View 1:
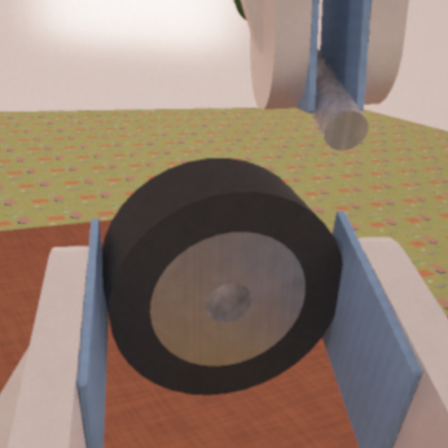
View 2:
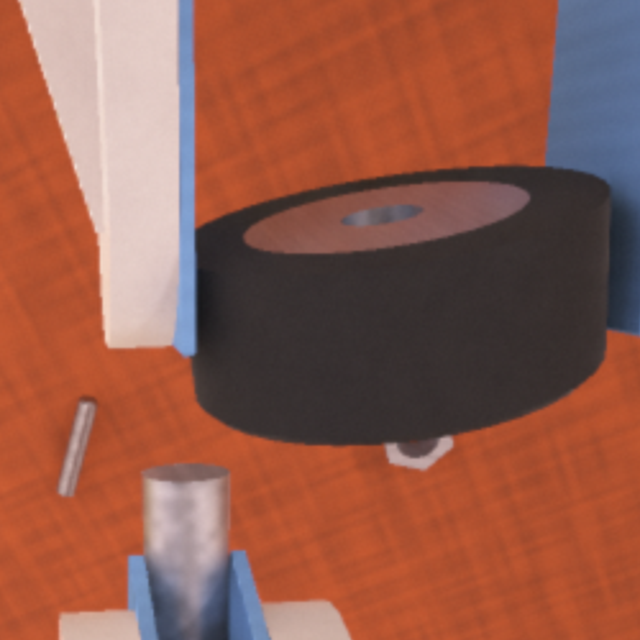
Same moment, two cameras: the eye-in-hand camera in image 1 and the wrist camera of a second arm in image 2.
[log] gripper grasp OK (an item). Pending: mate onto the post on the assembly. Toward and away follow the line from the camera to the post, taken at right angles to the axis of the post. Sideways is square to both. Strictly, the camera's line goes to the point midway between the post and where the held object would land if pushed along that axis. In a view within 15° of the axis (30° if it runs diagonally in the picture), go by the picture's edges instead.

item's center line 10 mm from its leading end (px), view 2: (383, 240)
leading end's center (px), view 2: (391, 373)

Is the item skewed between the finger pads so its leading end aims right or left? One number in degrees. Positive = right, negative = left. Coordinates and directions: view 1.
-8
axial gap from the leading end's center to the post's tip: 3.2 mm
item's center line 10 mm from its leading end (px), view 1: (225, 295)
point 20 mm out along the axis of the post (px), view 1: (402, 224)
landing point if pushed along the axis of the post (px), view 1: (203, 242)
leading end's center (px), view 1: (205, 256)
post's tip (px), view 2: (185, 472)

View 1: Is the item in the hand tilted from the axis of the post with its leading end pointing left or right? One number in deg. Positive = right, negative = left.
-11

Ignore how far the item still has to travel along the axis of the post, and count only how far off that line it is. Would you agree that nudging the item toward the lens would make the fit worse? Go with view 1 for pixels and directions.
No
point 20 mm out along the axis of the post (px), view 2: (182, 130)
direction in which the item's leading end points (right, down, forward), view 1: [-0.16, -0.47, 0.87]

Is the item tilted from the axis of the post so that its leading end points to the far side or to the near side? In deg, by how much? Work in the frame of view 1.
far side, 6°
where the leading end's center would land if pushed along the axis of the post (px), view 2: (389, 416)
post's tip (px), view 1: (346, 131)
